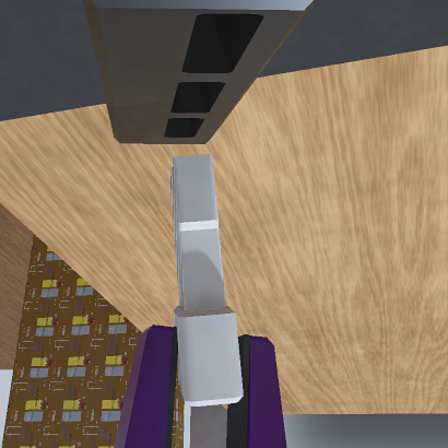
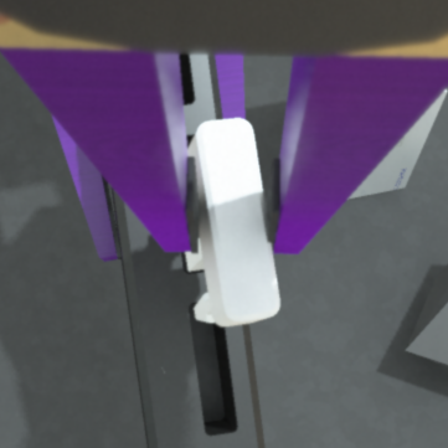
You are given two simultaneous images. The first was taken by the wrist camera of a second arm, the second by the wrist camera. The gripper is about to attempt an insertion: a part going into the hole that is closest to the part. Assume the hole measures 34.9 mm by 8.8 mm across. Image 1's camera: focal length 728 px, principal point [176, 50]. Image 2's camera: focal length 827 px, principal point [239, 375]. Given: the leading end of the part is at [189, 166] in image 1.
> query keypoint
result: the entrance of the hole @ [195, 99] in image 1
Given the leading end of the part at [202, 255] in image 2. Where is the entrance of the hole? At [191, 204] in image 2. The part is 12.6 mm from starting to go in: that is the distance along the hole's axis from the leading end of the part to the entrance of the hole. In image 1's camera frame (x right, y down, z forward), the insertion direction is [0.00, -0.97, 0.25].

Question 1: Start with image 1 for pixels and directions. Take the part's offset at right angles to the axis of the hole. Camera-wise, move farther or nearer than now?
Nearer

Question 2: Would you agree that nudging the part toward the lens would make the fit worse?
No

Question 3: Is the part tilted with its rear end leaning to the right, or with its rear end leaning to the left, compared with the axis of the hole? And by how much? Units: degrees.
right, 4°

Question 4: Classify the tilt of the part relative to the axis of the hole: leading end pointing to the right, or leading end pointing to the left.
left

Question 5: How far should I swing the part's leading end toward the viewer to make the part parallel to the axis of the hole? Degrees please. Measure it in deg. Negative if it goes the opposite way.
3

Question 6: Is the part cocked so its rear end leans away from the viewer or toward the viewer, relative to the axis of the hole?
toward

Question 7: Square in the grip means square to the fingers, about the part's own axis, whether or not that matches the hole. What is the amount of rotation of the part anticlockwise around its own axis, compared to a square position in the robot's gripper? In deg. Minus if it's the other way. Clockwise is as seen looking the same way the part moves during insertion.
10
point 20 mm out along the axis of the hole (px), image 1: [196, 197]
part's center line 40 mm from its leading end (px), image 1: [205, 361]
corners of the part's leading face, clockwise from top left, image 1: [172, 156], [212, 153], [202, 175], [169, 177]
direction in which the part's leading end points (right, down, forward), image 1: [-0.08, -0.95, 0.30]
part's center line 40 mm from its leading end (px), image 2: [234, 224]
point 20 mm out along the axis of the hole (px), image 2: [198, 192]
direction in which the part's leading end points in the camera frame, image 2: [-0.20, 0.01, 0.98]
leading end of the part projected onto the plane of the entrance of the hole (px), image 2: [197, 259]
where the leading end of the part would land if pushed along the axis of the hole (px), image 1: [188, 110]

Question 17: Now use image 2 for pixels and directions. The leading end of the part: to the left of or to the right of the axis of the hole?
right

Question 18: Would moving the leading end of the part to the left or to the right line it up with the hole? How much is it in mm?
left, 1.4 mm
